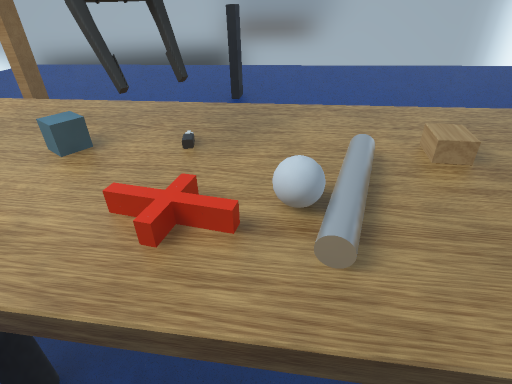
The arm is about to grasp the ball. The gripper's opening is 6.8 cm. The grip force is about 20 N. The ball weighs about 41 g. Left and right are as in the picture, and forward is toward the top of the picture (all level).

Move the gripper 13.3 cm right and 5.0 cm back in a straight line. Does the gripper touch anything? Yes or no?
No
